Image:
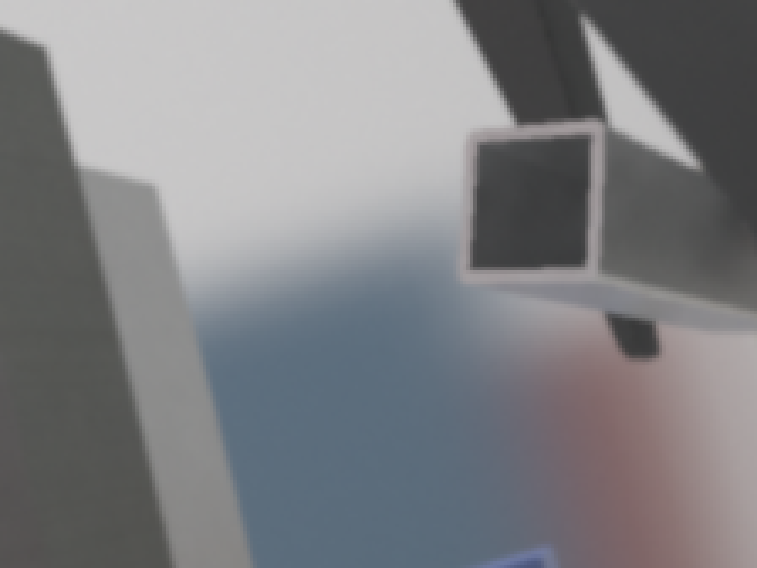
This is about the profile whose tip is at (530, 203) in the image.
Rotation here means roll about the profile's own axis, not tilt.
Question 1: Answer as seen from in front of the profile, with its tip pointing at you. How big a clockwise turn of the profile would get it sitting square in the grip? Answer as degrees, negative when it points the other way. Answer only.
-18
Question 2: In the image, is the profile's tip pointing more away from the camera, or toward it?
Toward
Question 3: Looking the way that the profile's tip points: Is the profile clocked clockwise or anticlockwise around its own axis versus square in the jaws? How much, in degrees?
18° anticlockwise
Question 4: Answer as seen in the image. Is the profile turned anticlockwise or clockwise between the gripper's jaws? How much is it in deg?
18° clockwise
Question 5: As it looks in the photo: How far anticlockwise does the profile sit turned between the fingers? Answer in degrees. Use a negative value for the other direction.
-18
